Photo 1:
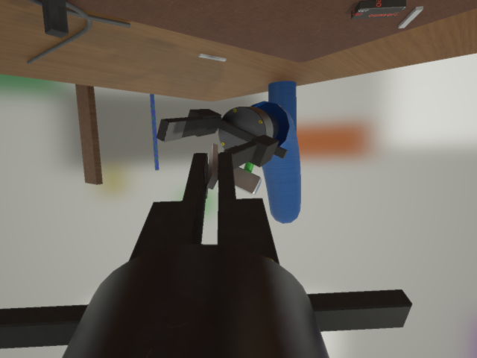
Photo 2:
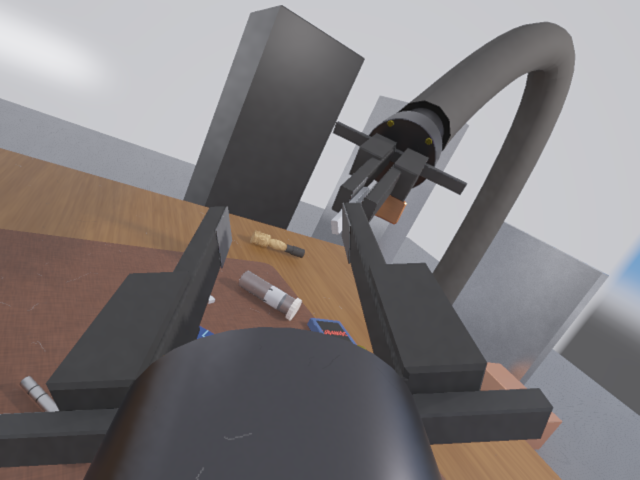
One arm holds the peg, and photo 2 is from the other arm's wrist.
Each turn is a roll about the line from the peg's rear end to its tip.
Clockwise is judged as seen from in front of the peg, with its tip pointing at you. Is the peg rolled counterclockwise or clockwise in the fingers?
Counterclockwise
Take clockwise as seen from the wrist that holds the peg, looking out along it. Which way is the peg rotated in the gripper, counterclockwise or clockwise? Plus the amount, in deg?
26.0° clockwise
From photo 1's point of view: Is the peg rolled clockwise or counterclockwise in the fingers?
Clockwise
